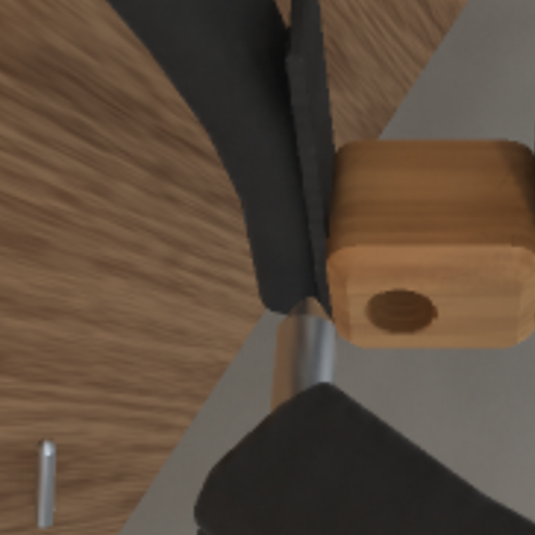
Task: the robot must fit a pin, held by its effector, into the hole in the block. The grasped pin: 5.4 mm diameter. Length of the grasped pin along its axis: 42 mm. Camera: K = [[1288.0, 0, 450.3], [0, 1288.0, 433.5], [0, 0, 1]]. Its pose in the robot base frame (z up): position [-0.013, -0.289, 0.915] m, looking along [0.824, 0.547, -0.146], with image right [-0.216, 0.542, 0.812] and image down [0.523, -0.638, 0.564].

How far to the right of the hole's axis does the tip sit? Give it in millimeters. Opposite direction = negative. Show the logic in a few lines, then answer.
Tip at [309, 300], hole at [400, 313]
Gap along the axis ≈ 10.9 mm
Pushed straight in, it lands at [316, 210]
Its miss has a component of 88.5 px to the left
Scale that way ≈ 10.03 px/mm
Offset = 88.5 / 10.03 = 8.8 mm
Answer: -8.8
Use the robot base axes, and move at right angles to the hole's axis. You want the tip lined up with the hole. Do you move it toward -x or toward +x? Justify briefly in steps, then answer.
Move to the right ≈ 8.8 mm, along [-0.13, 0.55, 0.83]
Move further from the camera ≈ 15.1 mm, along [0.99, 0.07, 0.11]
x: 8.8 × -0.13 + 15.1 × 0.99 = 13.8 mm
Answer: +x
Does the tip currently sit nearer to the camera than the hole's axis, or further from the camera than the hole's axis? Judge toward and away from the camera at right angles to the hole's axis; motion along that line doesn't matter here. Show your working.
Tip at [309, 300], hole at [400, 313]
Gap along the axis ≈ 10.9 mm
Pushed straight in, it lands at [316, 210]
Its miss has a component of 97.8 px nearer to the camera
Scale that way ≈ 6.45 px/mm
Offset = 97.8 / 6.45 = 15.2 mm
Answer: nearer
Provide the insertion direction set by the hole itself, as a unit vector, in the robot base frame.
[0.00, 0.83, -0.55]
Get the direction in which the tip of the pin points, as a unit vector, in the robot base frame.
[-0.09, 0.82, -0.56]
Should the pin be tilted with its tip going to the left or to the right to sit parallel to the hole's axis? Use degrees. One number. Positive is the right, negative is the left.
0
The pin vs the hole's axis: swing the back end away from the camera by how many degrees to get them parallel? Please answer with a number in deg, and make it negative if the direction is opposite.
-5
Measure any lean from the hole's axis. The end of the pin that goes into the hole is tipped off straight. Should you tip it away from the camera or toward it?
away
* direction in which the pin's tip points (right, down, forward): [0.01, -0.89, 0.46]
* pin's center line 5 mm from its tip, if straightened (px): [306, 345]
